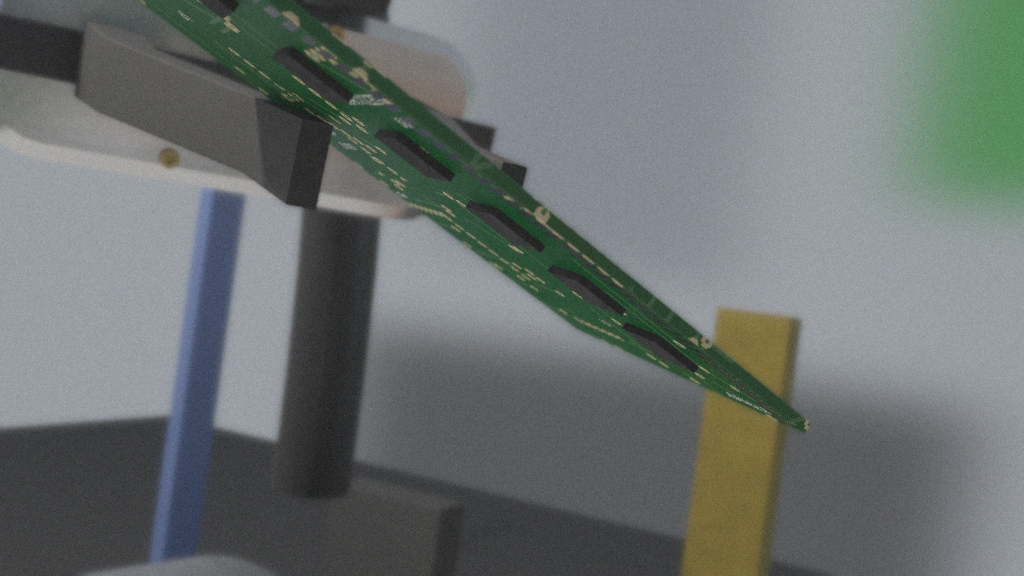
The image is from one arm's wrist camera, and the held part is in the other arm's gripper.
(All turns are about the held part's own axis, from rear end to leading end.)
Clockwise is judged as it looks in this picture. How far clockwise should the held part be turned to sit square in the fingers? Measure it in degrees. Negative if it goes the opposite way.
-25
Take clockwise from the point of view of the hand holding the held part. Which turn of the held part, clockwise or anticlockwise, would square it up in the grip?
Clockwise
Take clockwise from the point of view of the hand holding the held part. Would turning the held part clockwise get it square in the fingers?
Yes
